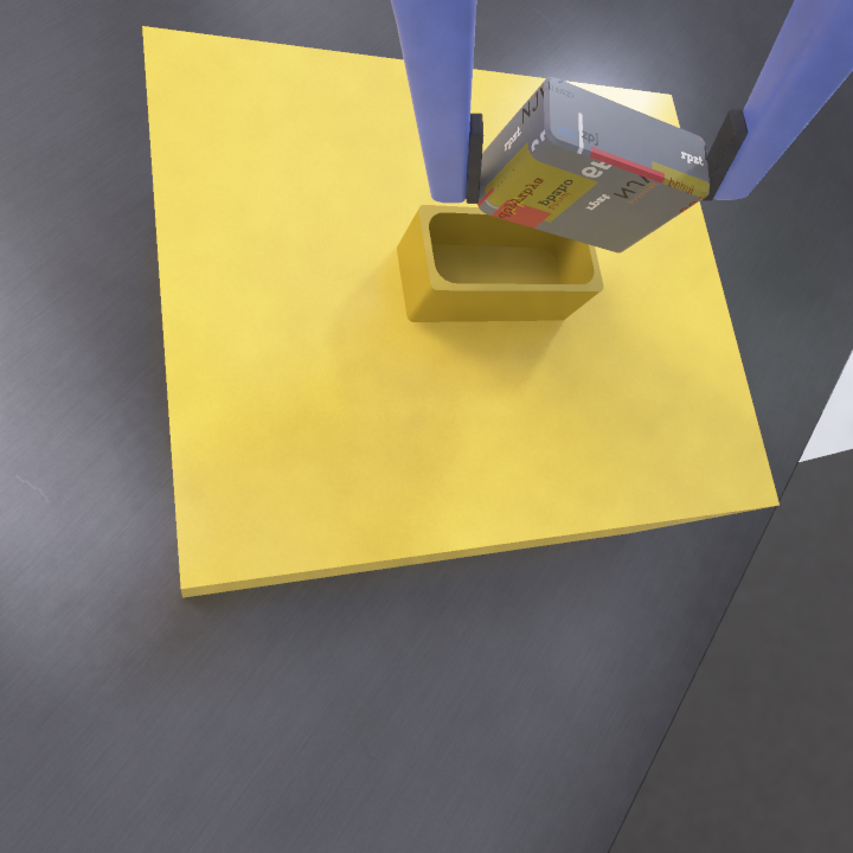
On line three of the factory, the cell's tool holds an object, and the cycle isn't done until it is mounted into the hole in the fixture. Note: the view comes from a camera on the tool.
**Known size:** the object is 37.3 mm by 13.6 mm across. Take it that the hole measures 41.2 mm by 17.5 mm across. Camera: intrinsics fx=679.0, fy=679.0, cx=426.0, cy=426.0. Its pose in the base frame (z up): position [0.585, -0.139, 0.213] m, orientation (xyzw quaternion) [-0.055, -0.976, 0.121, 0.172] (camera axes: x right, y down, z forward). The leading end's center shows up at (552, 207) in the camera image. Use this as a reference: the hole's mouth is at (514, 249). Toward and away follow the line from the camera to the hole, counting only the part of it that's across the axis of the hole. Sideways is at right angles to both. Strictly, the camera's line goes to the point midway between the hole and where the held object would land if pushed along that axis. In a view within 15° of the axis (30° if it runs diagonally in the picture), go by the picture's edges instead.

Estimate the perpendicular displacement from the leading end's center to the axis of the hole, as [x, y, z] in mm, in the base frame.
[1.1, 1.0, 0.0]
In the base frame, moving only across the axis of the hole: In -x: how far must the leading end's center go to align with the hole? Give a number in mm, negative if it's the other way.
-1.1
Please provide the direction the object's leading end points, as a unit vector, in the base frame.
[0.10, -0.04, -0.99]
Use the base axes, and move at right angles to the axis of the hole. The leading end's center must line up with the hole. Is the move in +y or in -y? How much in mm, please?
1.0 mm +y
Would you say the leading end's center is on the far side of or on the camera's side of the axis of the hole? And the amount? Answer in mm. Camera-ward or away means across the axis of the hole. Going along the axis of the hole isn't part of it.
1.5 mm to the far side
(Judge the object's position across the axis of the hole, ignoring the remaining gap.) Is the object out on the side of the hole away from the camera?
Yes
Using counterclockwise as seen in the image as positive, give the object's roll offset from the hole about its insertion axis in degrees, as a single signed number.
-10
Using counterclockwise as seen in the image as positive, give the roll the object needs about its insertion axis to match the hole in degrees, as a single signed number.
10
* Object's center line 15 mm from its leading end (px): (598, 167)
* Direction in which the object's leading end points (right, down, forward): [-0.42, 0.22, 0.88]
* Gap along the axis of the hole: 16.3 mm
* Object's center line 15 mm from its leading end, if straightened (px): (591, 164)
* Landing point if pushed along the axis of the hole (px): (518, 245)
